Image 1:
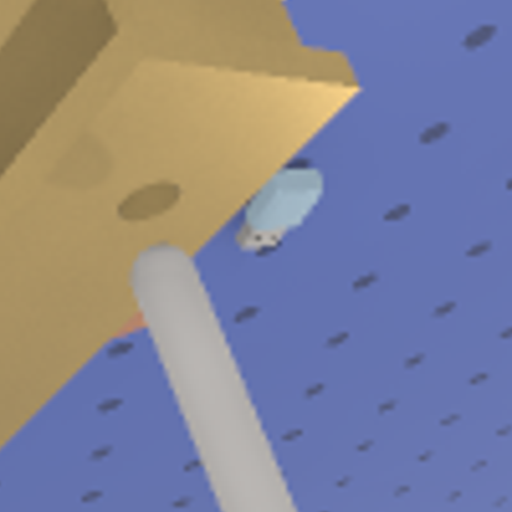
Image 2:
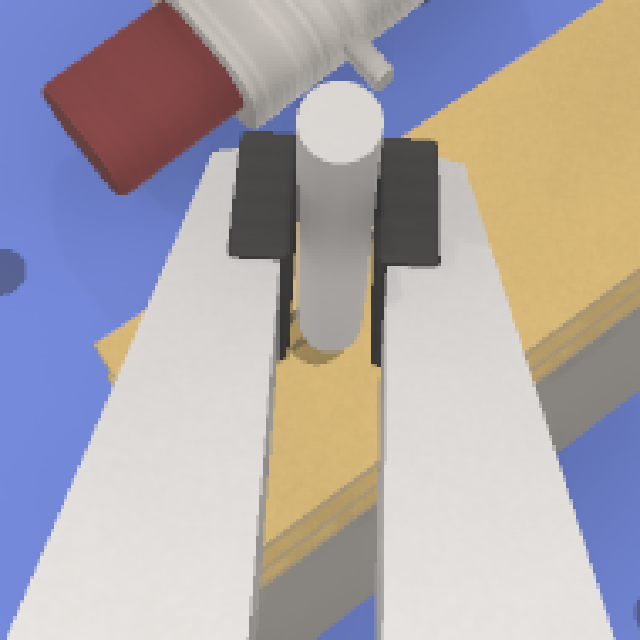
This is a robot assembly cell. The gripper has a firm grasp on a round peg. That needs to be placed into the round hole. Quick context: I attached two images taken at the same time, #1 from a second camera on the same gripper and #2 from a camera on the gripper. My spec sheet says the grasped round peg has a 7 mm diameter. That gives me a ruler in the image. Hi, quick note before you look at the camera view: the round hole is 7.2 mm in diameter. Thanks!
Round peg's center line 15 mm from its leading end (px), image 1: [203, 374]
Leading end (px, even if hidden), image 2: [330, 327]

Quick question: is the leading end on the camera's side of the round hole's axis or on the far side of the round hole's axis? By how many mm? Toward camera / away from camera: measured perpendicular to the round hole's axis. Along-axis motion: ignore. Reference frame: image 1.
0.6 mm to the camera's side

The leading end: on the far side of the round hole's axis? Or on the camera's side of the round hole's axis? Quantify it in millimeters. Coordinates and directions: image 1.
0.6 mm to the camera's side
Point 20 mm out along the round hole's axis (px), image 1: [216, 366]
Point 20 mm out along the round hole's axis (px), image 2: [317, 283]
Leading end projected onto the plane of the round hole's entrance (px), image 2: [329, 339]

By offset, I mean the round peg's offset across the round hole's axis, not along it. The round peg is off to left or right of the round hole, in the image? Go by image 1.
Left

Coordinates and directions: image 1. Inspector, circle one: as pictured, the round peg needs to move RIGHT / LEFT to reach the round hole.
Right
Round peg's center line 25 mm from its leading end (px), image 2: [333, 261]
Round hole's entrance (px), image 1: [149, 202]
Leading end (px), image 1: [152, 249]
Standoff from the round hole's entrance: 5.5 mm
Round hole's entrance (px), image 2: [316, 332]
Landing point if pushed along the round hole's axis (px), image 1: [134, 205]
